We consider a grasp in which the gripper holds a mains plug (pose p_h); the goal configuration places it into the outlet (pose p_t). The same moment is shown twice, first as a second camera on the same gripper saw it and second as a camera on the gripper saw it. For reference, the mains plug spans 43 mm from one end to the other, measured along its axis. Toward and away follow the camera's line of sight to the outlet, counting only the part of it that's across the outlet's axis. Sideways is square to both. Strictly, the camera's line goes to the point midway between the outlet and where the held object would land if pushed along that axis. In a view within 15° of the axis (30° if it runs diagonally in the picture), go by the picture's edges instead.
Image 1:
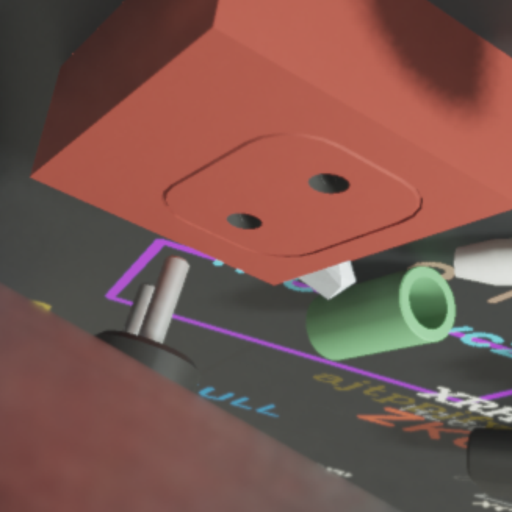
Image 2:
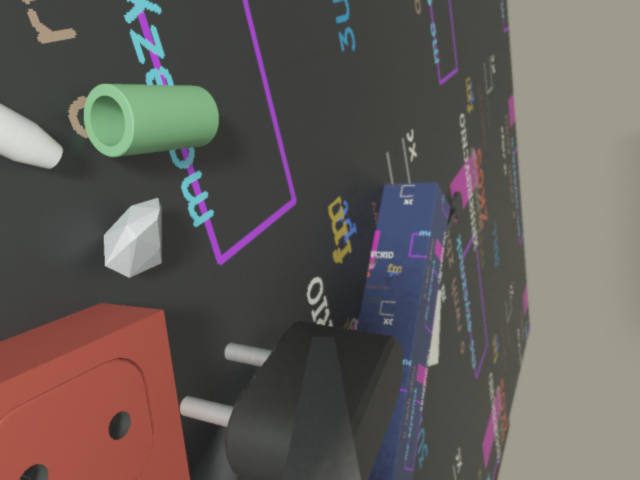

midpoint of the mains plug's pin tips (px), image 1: (163, 274)
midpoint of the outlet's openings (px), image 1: (283, 203)
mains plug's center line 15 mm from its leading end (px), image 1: (136, 349)
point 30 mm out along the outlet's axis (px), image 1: (250, 397)
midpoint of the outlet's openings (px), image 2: (80, 451)
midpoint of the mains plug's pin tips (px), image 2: (207, 376)
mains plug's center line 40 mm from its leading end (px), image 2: (364, 411)
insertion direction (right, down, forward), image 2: [-0.87, -0.01, 0.49]
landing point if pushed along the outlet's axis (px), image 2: (197, 374)
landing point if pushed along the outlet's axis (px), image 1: (166, 257)
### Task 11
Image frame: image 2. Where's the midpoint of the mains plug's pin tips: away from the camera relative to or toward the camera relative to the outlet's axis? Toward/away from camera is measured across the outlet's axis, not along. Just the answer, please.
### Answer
away
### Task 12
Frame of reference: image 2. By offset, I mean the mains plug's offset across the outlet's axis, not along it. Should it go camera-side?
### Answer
Yes.
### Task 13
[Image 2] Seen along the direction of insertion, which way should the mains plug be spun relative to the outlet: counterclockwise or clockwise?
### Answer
It should be spun clockwise.
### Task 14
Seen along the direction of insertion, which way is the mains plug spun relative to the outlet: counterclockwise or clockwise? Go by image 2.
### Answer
It's spun counterclockwise.
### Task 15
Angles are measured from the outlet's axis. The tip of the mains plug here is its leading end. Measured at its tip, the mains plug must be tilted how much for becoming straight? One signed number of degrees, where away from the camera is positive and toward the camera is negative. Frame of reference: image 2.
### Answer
+7°
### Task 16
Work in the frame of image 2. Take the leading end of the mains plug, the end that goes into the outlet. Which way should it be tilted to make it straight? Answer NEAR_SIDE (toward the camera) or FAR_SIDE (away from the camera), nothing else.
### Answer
FAR_SIDE
